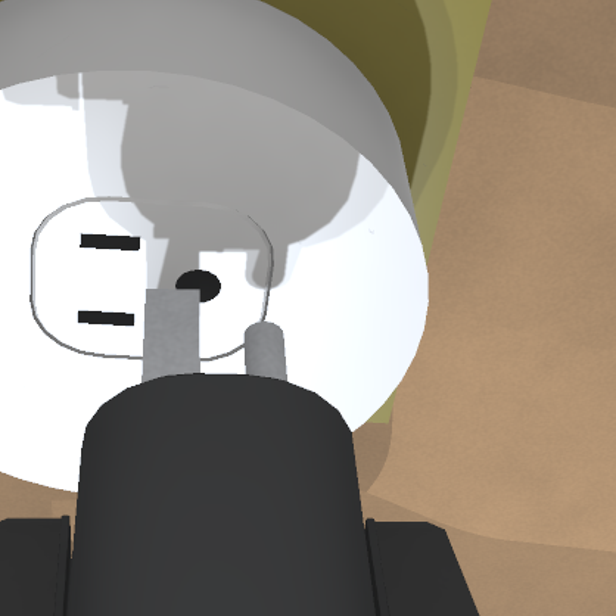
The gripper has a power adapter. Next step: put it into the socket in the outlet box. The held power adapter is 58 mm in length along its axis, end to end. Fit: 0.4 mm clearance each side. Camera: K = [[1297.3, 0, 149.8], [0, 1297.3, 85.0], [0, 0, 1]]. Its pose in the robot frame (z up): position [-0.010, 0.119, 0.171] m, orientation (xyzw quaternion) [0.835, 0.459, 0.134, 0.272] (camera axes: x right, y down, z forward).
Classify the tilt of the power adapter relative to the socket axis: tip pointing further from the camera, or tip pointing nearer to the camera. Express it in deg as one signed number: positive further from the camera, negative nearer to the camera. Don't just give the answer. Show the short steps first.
Tip at (214, 331)
30 mm back along its center line: (218, 547)
If it were straight, that would be at (218, 549)
The difference has a component of 2.0 px nearer to the camera
At about 6.06 px/mm, that's 2.0 / 6.06 = 0.3 mm
Its tail end leans asin(0.3 / 30) = 1° that way, so its tip points further from the camera
Final answer: 1
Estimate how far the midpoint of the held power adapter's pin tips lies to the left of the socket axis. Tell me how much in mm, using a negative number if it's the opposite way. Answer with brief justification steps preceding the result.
Tip at (214, 331), socket at (150, 283)
Gap along the axis ≈ 4.9 mm
Pushed straight in, it lands at (213, 302)
Its miss has a component of 63.9 px to the right
Scale that way ≈ 8.19 px/mm
Offset = 63.9 / 8.19 = 7.8 mm
Final answer: -7.8
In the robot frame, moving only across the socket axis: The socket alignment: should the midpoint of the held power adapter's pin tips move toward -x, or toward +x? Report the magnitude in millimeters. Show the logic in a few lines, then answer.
Move to the right ≈ -7.8 mm, along [0.54, 0.84, 0.00]
Move further from the camera ≈ -3.0 mm, along [0.84, -0.54, 0.00]
x: -7.8 × 0.54 + -3.0 × 0.84 = -6.7 mm
Final answer: 6.7 mm -x
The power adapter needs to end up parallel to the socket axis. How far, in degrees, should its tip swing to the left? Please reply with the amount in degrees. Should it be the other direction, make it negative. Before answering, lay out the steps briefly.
Tip at (214, 331)
30 mm back along its center line: (218, 547)
If it were straight, that would be at (218, 549)
The difference has a component of 0.4 px to the right
At about 9.94 px/mm, that's 0.4 / 9.94 = 0.0 mm
Its tail end leans asin(0.0 / 30) = 0° that way
Final answer: 0
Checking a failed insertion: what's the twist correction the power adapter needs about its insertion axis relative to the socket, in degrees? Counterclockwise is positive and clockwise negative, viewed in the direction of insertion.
-3°
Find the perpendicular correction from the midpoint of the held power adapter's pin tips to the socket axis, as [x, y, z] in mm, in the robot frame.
[-6.7, -5.0, 0.0]
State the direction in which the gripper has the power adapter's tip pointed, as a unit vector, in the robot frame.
[0.01, -0.01, -1.00]
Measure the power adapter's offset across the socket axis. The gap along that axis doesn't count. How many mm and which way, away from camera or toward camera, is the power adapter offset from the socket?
3.0 mm away from the camera.
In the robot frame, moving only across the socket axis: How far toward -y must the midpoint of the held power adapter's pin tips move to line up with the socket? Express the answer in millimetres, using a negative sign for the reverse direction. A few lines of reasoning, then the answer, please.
Move to the right ≈ -7.8 mm, along [0.54, 0.84, 0.00]
Move further from the camera ≈ -3.0 mm, along [0.84, -0.54, 0.00]
y: -7.8 × 0.84 + -3.0 × -0.54 = -4.9 mm
Final answer: 4.9
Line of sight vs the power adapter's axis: 45°
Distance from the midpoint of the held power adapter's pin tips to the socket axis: 8.4 mm
